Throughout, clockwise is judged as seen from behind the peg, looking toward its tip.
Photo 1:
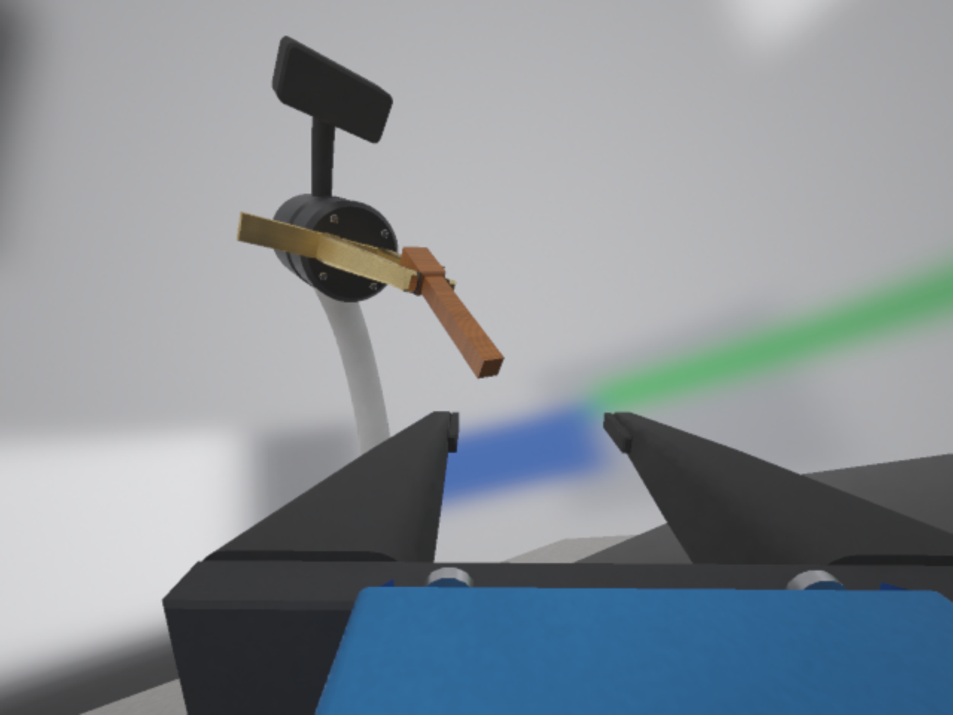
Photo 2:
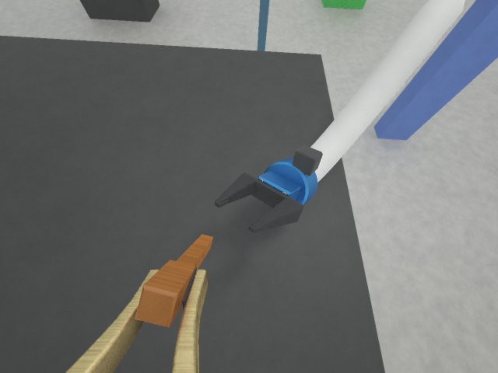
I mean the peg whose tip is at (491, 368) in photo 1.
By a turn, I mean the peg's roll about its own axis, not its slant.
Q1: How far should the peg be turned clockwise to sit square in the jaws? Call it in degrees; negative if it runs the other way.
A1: -14
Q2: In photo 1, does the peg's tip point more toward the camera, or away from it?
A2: Toward
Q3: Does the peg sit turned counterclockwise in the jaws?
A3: No
